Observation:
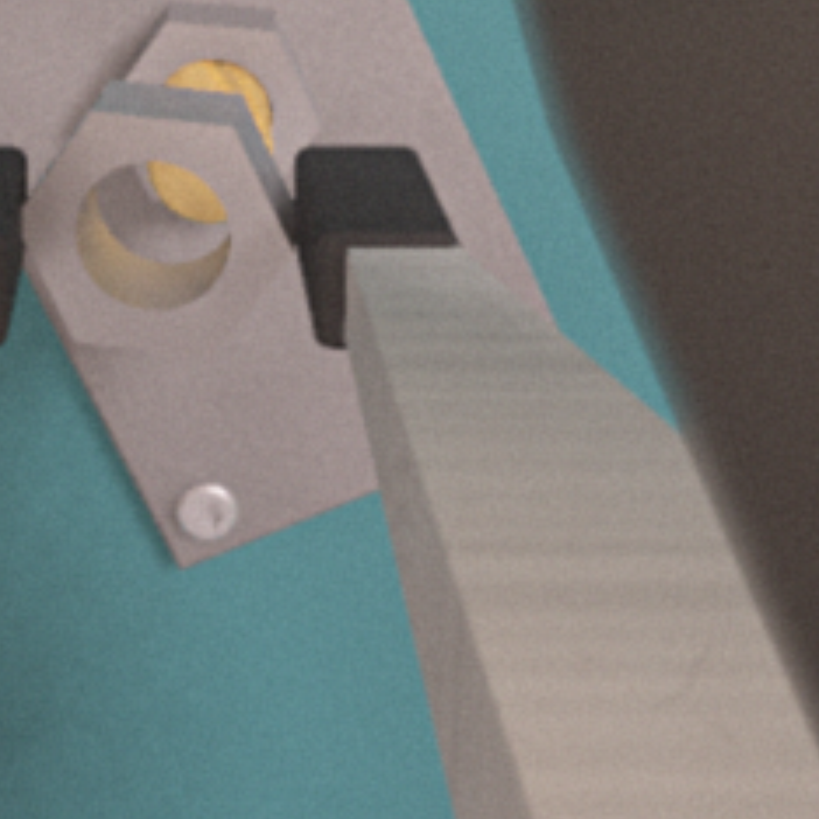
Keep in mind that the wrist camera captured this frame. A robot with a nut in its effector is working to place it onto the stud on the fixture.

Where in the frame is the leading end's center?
[167, 194]
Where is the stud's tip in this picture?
[209, 166]
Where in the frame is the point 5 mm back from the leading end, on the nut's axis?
[159, 218]
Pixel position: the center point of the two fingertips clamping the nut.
[161, 195]
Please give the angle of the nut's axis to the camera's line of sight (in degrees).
20°
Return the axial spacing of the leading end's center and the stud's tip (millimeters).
11.8 mm
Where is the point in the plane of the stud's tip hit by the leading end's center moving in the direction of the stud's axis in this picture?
[174, 143]
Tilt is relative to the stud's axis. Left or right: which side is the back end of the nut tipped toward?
Left
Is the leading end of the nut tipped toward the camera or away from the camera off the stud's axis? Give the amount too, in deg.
Away, 1°
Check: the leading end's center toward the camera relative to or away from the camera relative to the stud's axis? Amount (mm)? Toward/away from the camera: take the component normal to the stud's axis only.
Toward, 1.6 mm
